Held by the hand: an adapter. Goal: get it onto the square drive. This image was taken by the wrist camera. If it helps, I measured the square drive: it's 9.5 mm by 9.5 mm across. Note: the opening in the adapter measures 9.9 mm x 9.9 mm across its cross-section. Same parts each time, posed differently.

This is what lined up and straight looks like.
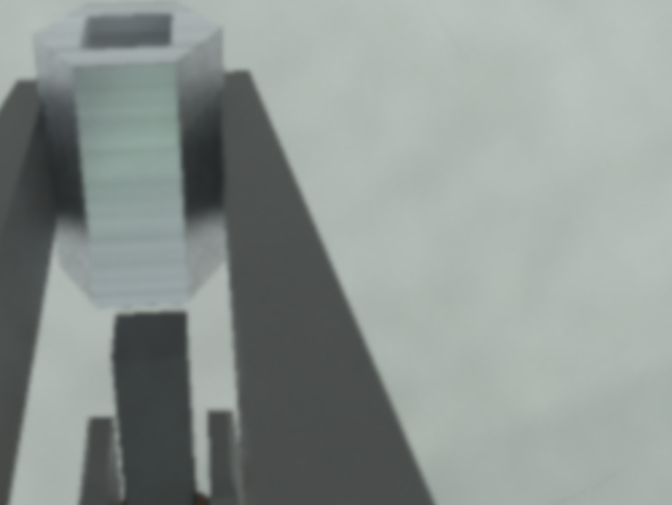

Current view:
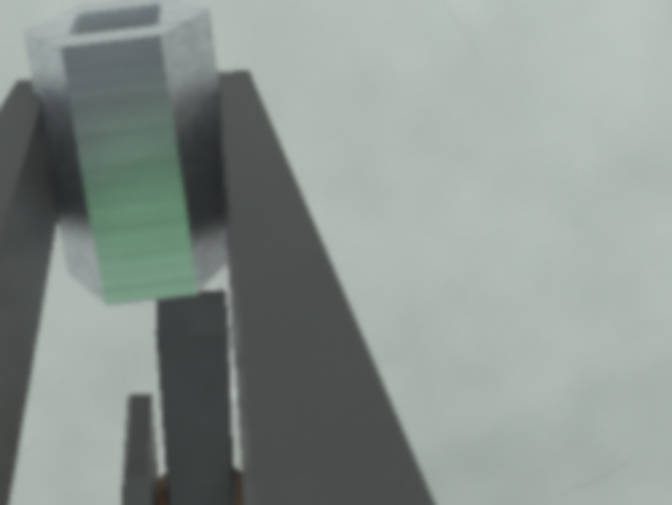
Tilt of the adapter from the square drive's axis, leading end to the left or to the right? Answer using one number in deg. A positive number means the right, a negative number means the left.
4
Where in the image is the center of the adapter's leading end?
[154, 263]
